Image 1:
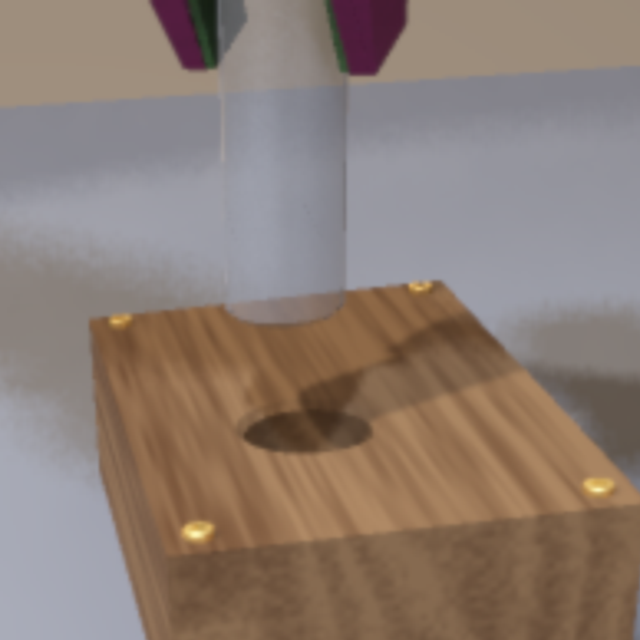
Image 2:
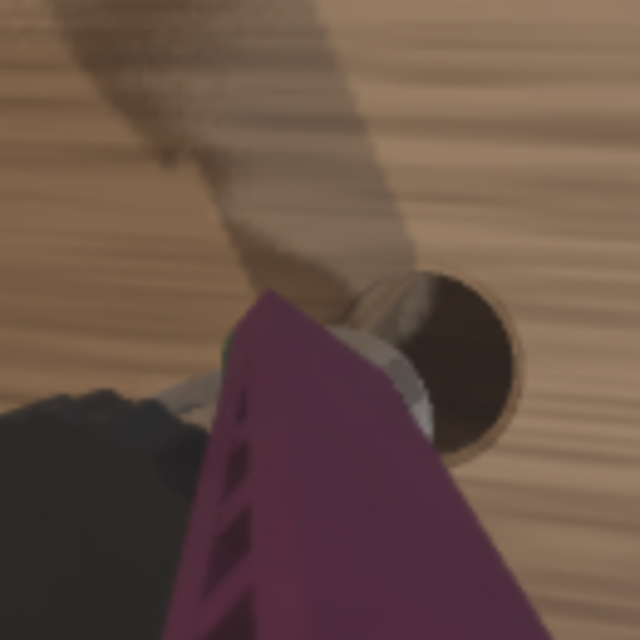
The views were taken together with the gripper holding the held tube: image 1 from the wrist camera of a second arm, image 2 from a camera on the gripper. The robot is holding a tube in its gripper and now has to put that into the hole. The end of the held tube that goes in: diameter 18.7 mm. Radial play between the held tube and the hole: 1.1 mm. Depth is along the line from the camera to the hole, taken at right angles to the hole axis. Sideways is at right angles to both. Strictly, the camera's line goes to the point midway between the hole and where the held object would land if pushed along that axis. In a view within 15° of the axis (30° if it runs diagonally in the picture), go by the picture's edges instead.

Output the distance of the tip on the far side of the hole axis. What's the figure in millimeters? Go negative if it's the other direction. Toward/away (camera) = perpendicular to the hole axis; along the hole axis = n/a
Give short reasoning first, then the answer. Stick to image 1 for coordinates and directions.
Image 1: tip at [284, 308], hole at [308, 425]
Image 2: tip at [342, 418], hole at [416, 366]
Let g be the gap along the axis, d the offset away from image 1's camera, and s the offset to the right in image 1
s ≈ -3.7 mm
In image 1 it looks 18.2 mm out along the axis: 0.93 g + 0.37 d = 18.2
In image 2 it looks 1.4 mm across the axis (down is positive): -0.66 d - 0.75 s = 1.4
Solving: g = 18.7 mm, d = 2.1 mm
=> 2.1

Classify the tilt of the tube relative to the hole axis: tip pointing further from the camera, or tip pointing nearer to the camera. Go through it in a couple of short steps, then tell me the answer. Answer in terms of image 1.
Tip at [284, 308]
30 mm back along its center line: [283, 112]
If it were straight, that would be at [283, 110]
The difference has a component of 1.4 px nearer to the camera
At about 1.52 px/mm, that's 1.4 / 1.52 = 0.9 mm
Its rear end leans asin(0.9 / 30) = 2° that way, so its tip points further from the camera
=> further
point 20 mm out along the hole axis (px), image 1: [308, 304]
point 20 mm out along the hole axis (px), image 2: [366, 391]
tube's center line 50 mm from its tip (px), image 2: [162, 529]
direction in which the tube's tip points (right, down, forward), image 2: [0.34, -0.12, 0.93]
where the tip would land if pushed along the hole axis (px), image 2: [391, 393]
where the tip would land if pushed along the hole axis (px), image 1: [285, 421]

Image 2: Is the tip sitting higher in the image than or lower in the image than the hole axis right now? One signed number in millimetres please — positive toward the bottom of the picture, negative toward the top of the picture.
1.4

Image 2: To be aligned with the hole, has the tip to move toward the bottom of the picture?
no
